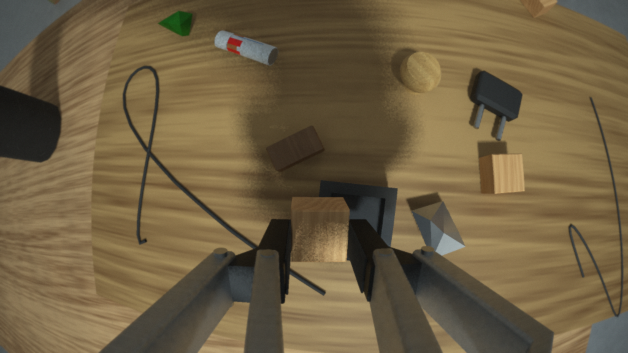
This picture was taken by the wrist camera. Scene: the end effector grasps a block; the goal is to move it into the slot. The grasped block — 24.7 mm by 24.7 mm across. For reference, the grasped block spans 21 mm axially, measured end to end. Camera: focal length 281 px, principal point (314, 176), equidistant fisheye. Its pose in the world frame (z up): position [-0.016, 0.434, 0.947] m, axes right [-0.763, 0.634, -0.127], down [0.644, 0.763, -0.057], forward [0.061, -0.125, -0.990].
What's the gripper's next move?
Swing the block's tail end 10° left and 15° up in the image, pivoting on its leading end. Twist it 5° clockwise, as seen from its tail end. Move the block 18.9 mm right and 2.1 mm down in the image. Then slide it straight in.

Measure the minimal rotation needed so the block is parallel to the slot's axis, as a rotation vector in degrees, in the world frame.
[18, -2, 0]

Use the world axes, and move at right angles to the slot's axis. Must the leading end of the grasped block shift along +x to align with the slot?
no

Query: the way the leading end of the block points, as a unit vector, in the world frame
[-0.04, -0.30, -0.95]

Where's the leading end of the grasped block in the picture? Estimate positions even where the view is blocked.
(317, 220)

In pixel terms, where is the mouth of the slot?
(355, 223)

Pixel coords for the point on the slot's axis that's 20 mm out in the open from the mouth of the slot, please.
(355, 227)

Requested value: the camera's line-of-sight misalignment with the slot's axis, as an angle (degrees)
6°

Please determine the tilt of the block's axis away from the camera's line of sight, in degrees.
21°

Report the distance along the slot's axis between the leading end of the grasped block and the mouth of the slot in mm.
Can't tell exactly from nearly end-on: probably 1 to 17 mm. A side view would help.

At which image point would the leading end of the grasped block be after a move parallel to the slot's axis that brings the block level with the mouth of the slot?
(319, 219)

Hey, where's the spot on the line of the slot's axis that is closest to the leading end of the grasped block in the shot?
(355, 224)

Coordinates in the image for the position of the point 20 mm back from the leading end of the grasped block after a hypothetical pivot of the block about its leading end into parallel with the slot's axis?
(311, 225)

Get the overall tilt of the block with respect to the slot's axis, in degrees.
18°
